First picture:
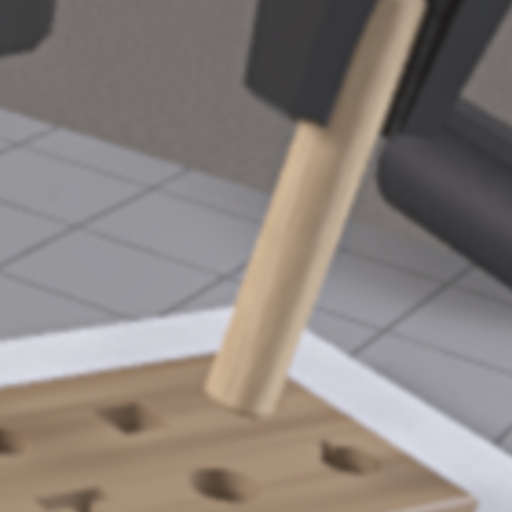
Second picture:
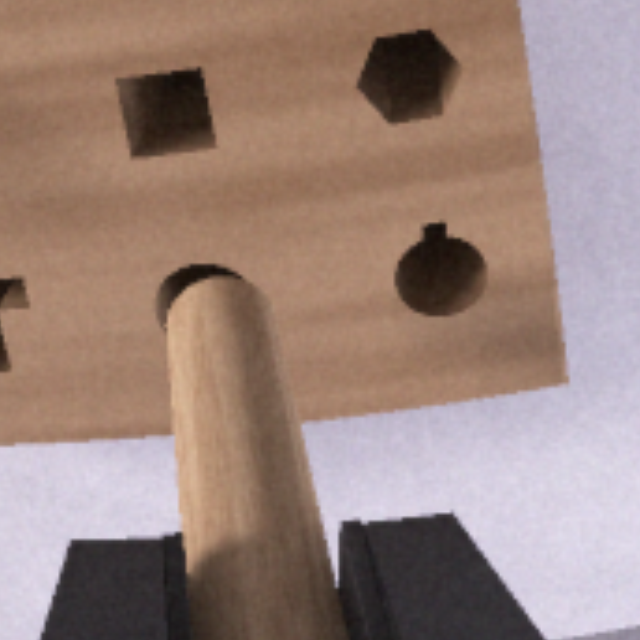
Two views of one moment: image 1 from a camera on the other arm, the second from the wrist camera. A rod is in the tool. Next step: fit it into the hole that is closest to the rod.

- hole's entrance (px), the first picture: (223, 484)
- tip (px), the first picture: (237, 405)
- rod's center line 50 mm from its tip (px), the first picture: (360, 66)
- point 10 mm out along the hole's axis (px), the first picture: (236, 419)
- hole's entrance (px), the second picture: (206, 308)
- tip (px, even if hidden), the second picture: (220, 318)
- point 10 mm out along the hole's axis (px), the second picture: (192, 357)
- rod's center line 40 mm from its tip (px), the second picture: (259, 584)
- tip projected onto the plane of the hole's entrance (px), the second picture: (232, 271)
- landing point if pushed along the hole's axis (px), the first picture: (224, 468)
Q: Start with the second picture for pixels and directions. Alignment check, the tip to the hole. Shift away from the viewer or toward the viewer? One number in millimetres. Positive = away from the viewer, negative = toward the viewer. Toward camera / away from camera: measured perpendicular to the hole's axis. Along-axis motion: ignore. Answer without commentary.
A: 4.8
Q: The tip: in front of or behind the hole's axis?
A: in front
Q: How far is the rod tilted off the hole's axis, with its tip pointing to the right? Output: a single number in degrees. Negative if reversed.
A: -10
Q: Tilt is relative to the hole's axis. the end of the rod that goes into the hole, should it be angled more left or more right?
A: right
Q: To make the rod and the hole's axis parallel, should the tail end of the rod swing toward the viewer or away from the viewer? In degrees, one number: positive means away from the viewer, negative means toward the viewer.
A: 2
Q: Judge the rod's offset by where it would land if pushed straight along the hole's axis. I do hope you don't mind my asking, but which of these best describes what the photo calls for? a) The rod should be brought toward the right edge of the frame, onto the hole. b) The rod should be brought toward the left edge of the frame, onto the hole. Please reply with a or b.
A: b
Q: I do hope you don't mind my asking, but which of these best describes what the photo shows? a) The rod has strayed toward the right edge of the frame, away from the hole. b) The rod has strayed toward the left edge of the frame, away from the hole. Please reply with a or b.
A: a
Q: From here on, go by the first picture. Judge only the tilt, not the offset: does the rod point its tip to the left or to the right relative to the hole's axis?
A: left
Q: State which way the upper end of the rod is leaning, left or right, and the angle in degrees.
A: Right, 9 degrees
